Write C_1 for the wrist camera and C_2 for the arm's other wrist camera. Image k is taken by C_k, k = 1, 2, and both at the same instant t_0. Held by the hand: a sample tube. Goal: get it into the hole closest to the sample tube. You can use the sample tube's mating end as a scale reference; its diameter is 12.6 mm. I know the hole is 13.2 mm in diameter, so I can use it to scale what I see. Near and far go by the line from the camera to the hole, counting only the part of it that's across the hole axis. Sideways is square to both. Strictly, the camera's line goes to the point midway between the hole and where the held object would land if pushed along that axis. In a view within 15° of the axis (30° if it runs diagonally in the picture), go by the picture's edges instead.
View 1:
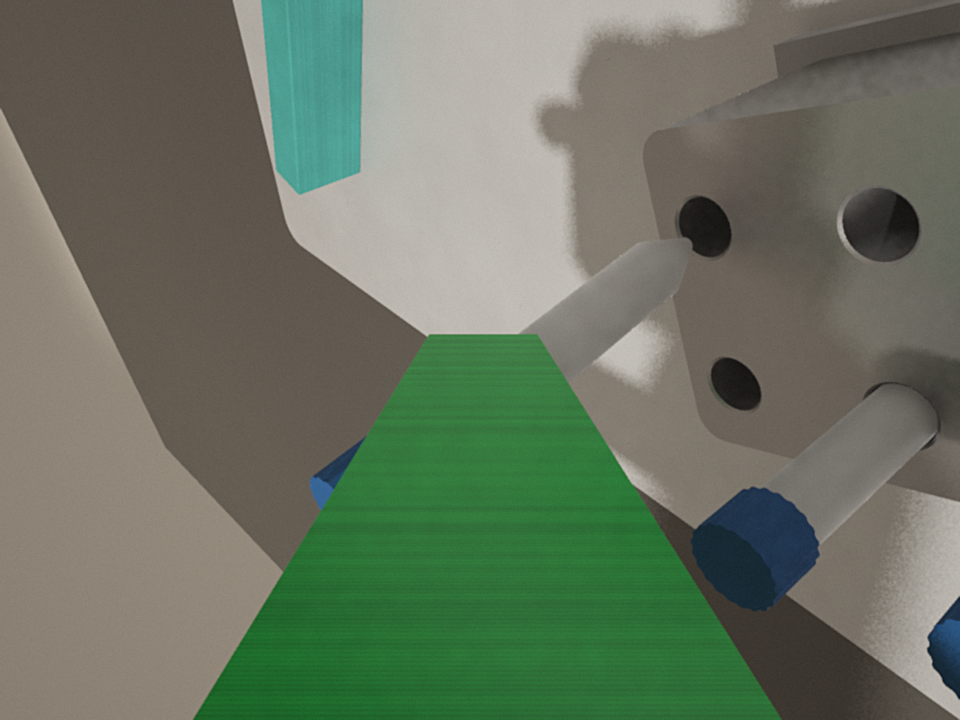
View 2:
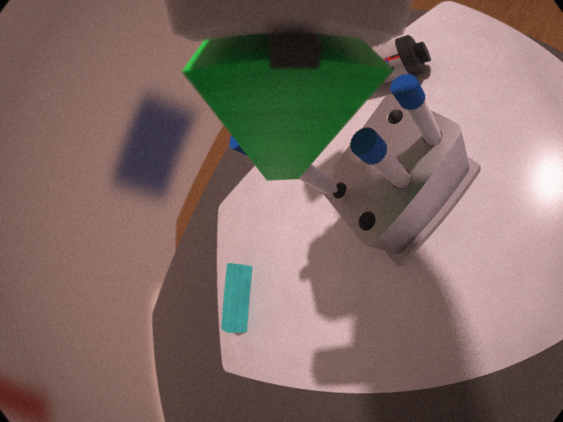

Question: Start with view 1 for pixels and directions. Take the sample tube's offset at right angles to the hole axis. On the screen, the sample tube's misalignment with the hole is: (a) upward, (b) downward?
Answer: (b) downward

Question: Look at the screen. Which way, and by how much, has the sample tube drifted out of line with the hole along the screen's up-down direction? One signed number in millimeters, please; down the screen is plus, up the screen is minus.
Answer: +1.2 mm

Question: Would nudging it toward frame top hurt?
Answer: No

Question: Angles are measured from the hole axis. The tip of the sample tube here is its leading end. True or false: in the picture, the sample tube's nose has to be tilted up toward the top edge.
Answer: False

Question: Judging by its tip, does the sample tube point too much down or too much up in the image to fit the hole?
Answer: up

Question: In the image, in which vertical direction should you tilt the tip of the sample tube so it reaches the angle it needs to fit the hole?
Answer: Down

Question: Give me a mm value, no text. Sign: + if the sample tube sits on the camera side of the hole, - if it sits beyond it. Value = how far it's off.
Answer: -1.4
